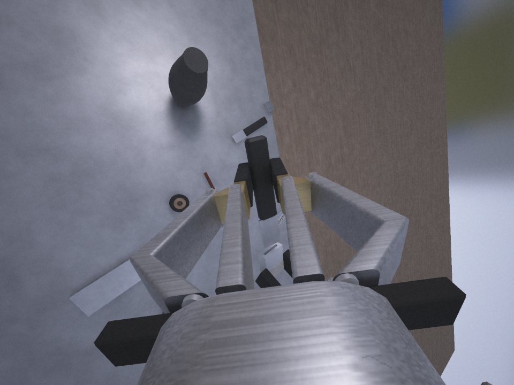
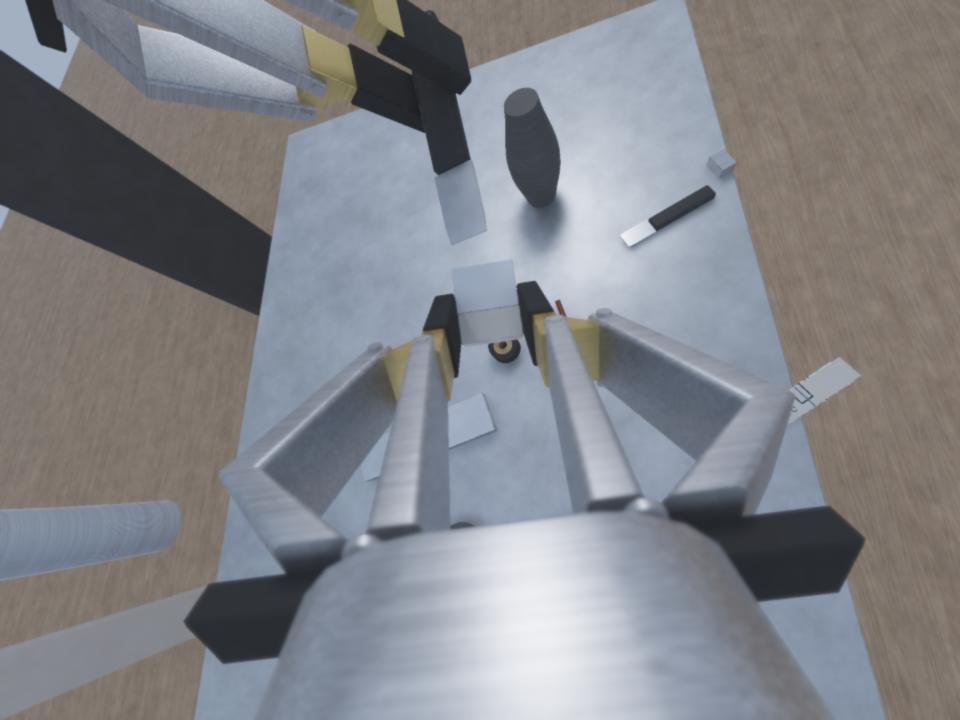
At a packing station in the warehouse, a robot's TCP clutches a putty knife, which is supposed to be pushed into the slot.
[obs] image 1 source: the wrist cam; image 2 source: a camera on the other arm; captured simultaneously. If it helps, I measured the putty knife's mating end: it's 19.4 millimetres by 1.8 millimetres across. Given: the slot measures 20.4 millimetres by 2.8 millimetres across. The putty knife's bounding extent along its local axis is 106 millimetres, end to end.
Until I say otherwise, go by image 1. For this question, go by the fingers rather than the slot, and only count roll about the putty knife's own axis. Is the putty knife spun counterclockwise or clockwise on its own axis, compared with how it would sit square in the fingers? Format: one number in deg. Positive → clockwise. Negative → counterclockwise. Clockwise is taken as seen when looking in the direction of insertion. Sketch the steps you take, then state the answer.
Across its tip, its midline runs from x=264, y=248 to x=279, y=240
Square in the fingers, that would run from x=263, y=245 to x=281, y=243
So it's rolled about 25° counterclockwise
Final answer: -25

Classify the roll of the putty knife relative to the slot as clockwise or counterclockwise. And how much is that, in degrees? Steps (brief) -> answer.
Across its tip, its midline runs from x=264, y=248 to x=279, y=240
Matched to the slot, that would run from x=266, y=249 to x=277, y=239
So it's rolled about 20° clockwise
Final answer: clockwise, 20°

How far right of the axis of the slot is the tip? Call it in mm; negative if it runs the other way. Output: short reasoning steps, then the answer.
Tip at x=272, y=244, slot at x=270, y=249
Gap along the axis ≈ 12.0 mm
Pushed straight in, it lands at x=273, y=253
Its miss has a component of 2.2 px right
Scale that way ≈ 0.95 px/mm
Offset = 2.2 / 0.95 = 2.3 mm
Final answer: 2.3

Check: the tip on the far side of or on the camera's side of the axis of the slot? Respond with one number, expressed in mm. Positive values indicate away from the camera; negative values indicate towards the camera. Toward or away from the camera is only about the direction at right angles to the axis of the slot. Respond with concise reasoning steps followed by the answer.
Image 1: tip at x=272, y=244, slot at x=270, y=249
Image 2: tip at x=468, y=238, slot at x=482, y=267
Let g be the gap along the axis, d the offset away from image 1's camera, and s the offset to the right in image 1
s ≈ 2.3 mm
In image 1 it looks 4.6 mm out along the axis: 0.78 g + 0.62 d = 4.6
In image 2 it looks 13.6 mm out along the axis: 0.95 g - 0.22 d + 0.23 s = 13.6
Solving: g = 12.0 mm, d = -7.7 mm
Final answer: -7.7

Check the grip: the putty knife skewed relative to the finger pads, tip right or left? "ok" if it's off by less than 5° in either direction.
ok

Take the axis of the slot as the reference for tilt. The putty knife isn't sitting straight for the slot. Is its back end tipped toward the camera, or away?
Toward

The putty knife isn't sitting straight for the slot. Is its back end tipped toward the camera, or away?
Toward

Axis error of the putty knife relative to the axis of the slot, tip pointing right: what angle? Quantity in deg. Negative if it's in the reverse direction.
3

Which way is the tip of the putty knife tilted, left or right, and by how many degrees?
Right, 3 degrees
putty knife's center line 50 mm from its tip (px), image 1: x=265, y=200
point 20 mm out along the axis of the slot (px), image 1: x=269, y=233
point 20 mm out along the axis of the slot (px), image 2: x=476, y=226
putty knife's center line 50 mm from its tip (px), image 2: x=445, y=134
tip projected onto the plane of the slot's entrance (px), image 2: x=472, y=264

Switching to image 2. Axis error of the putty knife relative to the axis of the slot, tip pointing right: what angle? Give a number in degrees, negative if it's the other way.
4

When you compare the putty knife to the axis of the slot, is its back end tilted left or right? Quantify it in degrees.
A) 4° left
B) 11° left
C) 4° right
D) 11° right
A
